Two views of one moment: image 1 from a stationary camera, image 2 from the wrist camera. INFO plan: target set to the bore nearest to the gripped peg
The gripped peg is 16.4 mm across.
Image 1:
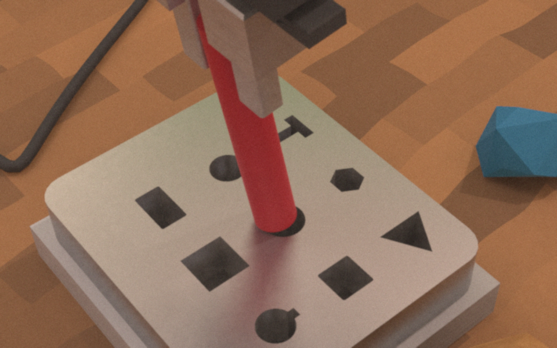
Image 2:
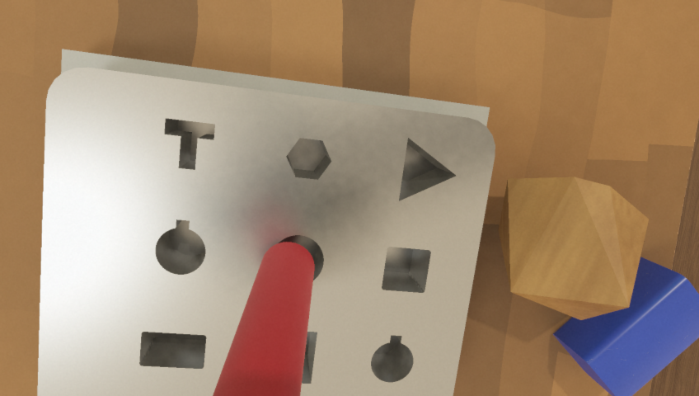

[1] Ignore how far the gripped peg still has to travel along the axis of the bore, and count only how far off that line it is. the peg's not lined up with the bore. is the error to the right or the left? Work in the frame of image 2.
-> to the left

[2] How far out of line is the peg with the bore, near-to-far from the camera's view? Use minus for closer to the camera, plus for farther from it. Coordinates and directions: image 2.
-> +1.1 mm

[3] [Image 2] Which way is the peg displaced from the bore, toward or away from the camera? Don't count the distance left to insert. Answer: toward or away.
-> away

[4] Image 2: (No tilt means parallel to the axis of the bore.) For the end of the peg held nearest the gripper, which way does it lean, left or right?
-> left

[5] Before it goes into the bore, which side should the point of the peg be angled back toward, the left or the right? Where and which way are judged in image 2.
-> It should be angled back toward the left.

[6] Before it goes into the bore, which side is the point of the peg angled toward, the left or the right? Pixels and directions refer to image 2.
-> It's angled toward the right.

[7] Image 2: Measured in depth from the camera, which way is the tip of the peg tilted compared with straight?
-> Toward the camera

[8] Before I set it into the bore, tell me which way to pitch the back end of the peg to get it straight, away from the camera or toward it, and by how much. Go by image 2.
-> Toward the camera by 5°

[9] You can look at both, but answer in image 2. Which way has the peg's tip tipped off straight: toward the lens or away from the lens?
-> Toward the lens, by 5°.
